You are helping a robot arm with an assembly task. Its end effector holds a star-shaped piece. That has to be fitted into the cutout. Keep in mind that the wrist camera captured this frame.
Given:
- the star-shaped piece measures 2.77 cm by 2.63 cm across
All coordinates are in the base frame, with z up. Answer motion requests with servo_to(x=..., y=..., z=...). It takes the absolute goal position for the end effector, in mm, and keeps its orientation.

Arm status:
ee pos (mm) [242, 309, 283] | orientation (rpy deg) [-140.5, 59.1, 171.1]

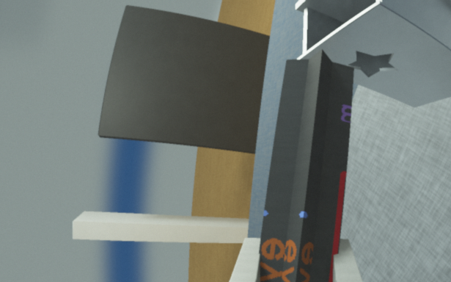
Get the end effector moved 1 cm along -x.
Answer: servo_to(x=232, y=309, z=283)
